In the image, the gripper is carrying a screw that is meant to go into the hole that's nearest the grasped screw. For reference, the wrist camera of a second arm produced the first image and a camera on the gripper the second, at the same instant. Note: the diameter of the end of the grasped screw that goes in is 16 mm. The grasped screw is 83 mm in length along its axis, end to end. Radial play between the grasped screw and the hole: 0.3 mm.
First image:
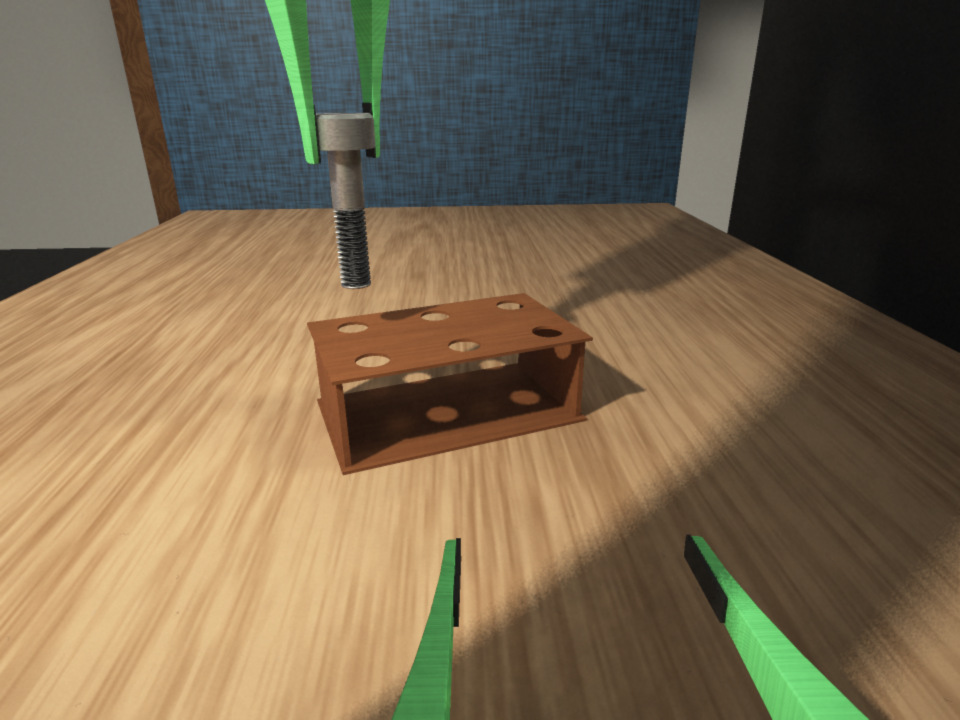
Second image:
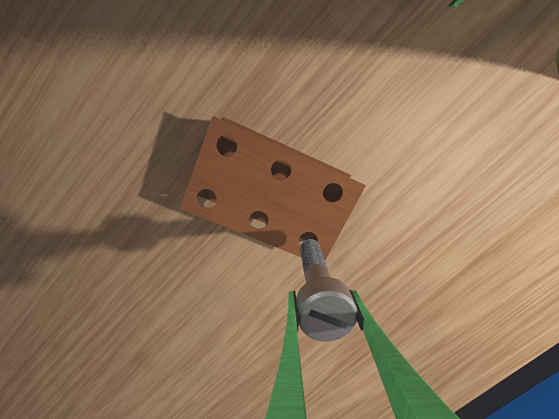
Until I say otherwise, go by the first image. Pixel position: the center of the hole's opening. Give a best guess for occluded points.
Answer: (353, 327)

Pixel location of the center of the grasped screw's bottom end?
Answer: (356, 285)

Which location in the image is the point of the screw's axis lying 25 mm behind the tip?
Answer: (351, 237)

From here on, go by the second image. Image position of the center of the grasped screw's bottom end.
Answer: (309, 248)

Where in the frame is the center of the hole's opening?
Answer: (308, 240)

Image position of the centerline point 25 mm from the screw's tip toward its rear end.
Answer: (313, 263)

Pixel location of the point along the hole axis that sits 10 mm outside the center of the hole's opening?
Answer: (309, 245)

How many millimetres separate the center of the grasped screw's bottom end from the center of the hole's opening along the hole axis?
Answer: 24 mm

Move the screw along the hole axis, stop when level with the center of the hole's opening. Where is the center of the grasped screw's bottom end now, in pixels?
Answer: (306, 236)

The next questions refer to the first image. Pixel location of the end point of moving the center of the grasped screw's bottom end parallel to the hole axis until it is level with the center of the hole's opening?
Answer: (360, 328)

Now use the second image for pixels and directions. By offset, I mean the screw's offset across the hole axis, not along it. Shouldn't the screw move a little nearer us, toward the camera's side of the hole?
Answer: No

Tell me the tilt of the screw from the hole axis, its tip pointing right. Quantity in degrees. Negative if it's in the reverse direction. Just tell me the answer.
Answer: 0.0

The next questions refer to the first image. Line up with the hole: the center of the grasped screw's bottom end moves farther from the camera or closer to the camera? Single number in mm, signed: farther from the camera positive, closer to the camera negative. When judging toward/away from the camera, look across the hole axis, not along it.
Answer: 3

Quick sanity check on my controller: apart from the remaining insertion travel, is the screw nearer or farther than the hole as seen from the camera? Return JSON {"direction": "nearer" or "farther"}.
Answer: {"direction": "nearer"}
